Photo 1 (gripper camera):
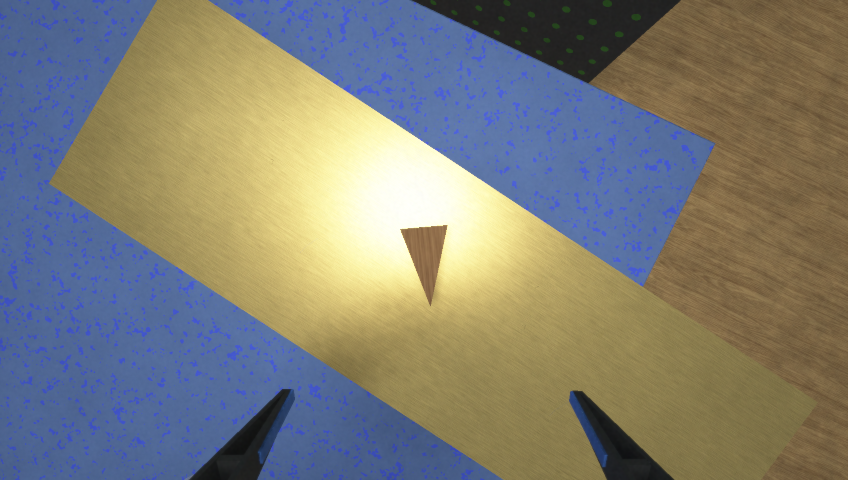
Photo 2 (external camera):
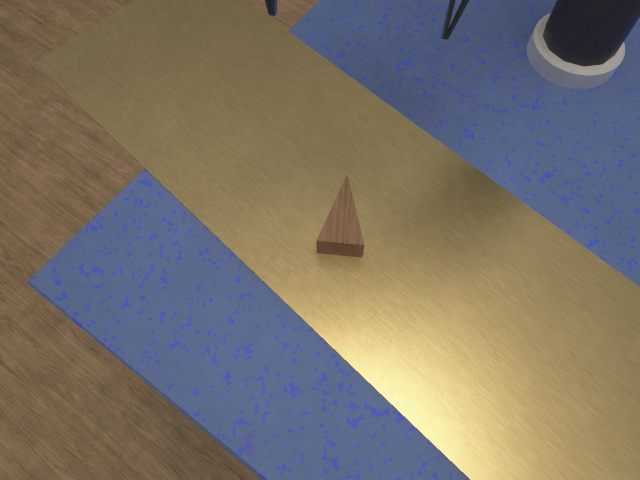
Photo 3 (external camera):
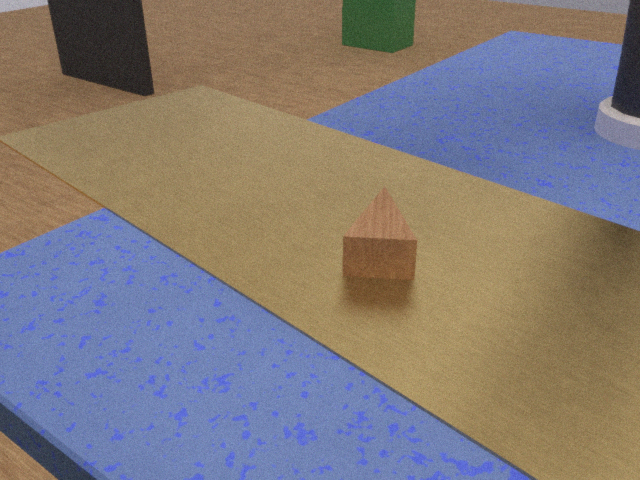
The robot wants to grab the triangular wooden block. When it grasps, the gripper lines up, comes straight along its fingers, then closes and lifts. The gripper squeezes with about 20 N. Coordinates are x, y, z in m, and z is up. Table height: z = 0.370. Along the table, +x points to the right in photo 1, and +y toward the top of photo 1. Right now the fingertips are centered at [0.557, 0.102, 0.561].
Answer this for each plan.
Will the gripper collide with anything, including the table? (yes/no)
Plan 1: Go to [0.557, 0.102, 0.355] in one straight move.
yes
